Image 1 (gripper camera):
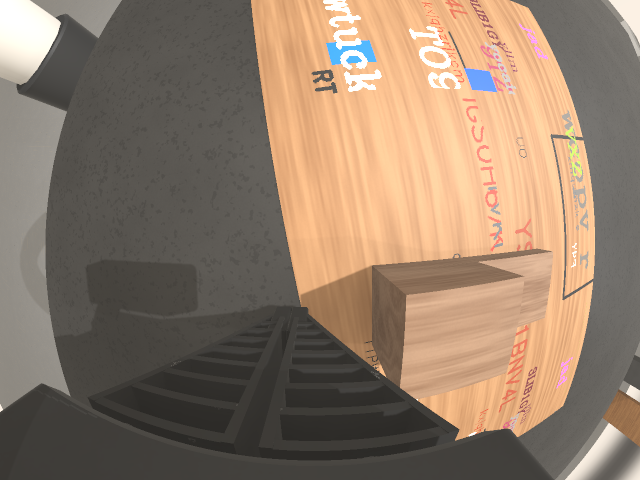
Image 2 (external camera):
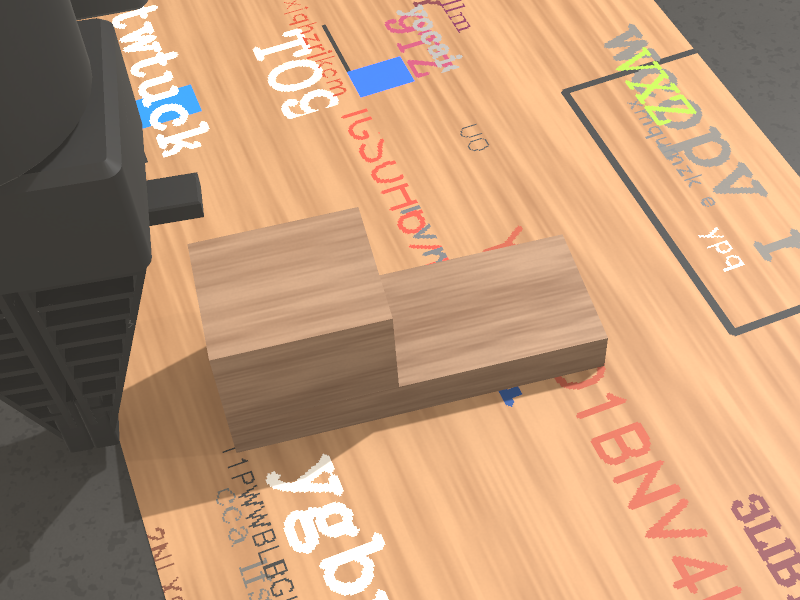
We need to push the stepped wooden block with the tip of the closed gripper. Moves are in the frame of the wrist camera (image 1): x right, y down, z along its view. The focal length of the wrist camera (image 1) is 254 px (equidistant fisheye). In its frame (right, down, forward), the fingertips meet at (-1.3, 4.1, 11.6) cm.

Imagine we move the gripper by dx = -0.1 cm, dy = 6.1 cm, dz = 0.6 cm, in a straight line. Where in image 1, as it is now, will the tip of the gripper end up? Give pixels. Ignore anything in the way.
(295, 416)

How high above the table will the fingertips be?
0.8 cm

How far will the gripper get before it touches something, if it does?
All the way

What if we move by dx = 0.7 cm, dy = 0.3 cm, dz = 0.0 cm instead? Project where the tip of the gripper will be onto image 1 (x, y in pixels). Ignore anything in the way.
(306, 332)
